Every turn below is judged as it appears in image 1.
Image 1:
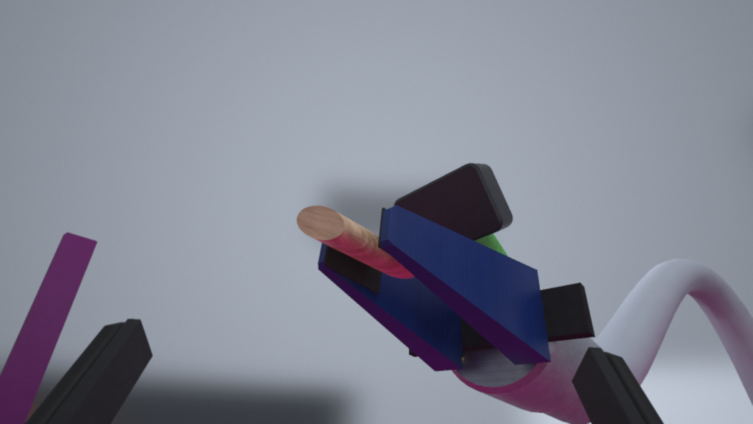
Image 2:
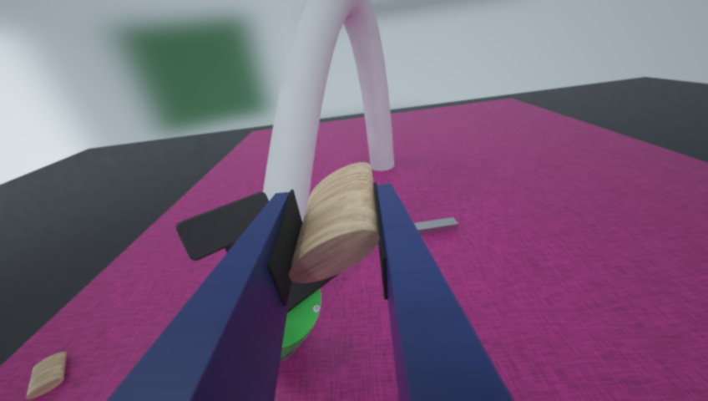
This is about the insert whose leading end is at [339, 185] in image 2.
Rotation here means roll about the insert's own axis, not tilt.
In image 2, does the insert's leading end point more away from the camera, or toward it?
Away
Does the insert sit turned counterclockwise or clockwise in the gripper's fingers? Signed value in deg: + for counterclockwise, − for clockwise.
-30
